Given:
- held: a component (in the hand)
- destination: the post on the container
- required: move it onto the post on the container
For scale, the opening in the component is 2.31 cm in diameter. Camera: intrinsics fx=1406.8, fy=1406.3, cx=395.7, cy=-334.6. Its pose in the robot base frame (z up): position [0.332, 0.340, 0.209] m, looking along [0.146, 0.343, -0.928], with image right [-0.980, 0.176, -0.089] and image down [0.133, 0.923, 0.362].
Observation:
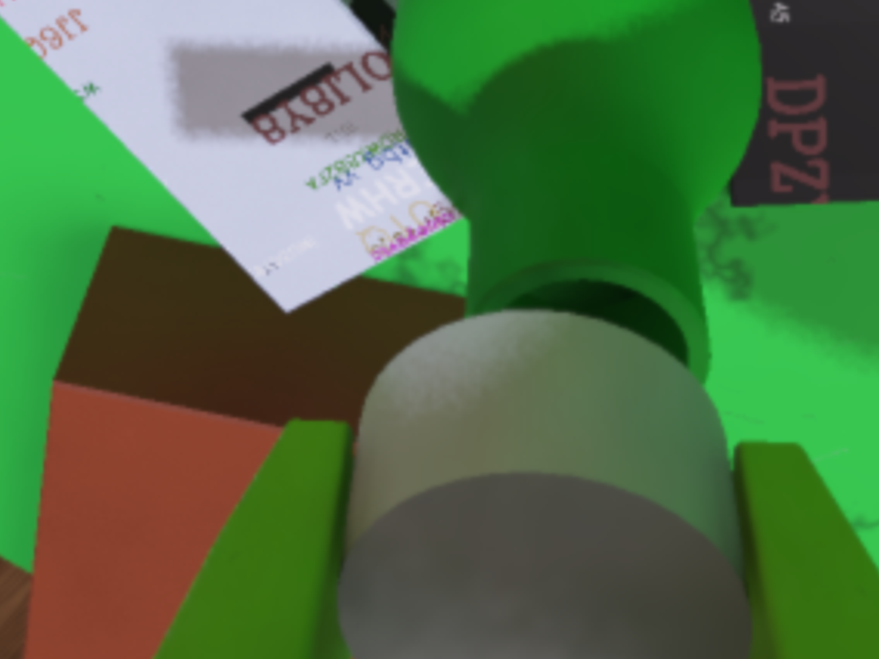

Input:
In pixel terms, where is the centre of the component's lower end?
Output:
(541, 447)

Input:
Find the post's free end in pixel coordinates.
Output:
(586, 357)

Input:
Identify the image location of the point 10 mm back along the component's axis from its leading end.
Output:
(541, 573)

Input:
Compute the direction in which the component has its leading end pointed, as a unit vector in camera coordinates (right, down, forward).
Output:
[0.10, -0.36, 0.93]

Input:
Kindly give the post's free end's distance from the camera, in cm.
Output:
14.3 cm

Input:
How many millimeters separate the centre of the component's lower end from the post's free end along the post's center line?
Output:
18 mm

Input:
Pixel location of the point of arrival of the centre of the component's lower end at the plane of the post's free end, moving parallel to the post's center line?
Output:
(540, 263)

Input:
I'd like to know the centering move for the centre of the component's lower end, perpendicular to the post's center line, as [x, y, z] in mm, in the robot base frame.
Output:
[-2.6, 11.2, 0.0]

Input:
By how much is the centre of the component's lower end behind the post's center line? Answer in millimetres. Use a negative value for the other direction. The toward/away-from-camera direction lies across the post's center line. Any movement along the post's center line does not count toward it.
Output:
-11

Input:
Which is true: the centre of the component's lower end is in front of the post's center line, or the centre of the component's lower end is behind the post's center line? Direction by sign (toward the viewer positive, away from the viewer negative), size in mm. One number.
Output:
11

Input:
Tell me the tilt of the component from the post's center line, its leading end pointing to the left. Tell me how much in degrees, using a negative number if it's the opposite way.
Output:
-0.4

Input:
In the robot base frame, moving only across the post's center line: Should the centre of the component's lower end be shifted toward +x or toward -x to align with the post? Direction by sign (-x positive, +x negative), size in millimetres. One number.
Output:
3

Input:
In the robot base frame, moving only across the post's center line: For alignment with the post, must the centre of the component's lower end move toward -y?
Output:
no

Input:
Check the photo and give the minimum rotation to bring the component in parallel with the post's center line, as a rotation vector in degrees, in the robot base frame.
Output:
[0, 0, 0]

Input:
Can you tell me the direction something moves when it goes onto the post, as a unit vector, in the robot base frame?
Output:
[0.00, 0.00, -1.00]

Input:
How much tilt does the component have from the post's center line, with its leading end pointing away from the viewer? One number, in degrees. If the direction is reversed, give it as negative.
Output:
0.0
